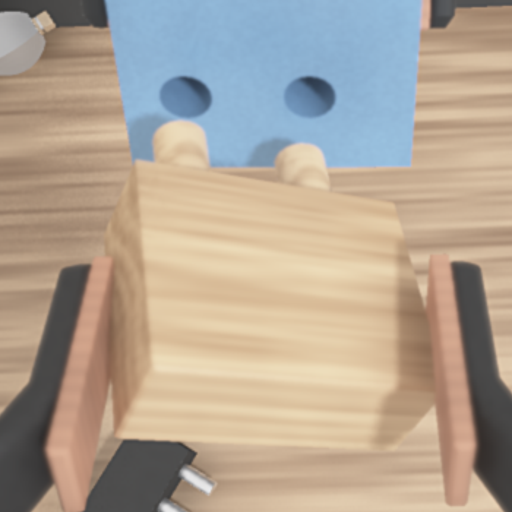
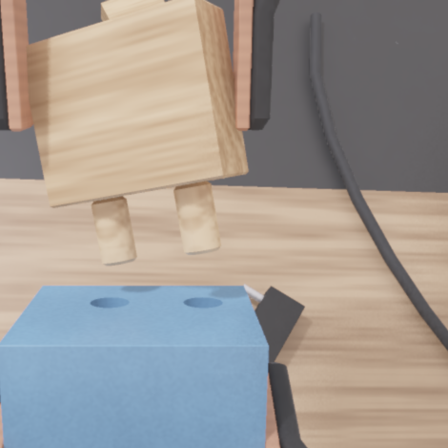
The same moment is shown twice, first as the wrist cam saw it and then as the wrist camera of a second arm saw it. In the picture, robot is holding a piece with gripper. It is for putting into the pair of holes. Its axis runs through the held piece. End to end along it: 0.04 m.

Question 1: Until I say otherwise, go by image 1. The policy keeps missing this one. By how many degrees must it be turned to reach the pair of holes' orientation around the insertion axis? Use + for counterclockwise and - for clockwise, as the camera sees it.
24°

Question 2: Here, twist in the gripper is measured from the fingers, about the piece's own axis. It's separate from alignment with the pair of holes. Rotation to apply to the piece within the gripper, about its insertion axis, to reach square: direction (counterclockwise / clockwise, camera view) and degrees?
counterclockwise, 24°

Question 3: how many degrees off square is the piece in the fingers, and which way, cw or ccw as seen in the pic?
24° cw

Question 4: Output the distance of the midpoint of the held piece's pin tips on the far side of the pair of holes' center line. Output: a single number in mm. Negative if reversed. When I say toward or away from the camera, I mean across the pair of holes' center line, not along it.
2

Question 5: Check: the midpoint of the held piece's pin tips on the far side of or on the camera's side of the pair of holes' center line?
Far side

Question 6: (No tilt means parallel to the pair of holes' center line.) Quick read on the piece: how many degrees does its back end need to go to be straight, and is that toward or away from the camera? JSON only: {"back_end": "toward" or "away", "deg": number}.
{"back_end": "toward", "deg": 5}

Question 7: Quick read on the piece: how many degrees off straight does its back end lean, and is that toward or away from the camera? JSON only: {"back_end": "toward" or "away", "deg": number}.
{"back_end": "away", "deg": 5}

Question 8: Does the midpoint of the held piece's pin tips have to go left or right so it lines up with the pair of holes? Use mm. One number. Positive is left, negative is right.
0

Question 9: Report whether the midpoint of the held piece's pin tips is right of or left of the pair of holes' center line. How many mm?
0 mm

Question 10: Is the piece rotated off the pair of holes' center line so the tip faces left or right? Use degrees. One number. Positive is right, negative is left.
-11

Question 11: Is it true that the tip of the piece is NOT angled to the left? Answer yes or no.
no
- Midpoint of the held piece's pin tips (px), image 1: [240, 147]
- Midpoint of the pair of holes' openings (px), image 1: [247, 97]
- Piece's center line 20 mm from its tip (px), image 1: [261, 267]
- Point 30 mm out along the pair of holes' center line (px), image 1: [233, 257]
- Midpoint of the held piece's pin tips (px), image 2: [160, 257]
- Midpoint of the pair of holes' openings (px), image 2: [156, 302]
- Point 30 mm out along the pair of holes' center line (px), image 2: [155, 128]
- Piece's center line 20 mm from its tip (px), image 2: [140, 145]
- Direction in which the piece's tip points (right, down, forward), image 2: [0.17, 0.98, 0.14]
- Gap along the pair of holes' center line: 8 mm
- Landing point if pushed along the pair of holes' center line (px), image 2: [160, 298]
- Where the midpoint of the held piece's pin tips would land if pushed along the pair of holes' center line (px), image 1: [243, 111]

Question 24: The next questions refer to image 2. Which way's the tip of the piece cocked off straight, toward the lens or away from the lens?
Toward

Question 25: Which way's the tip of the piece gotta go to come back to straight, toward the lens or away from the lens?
Away
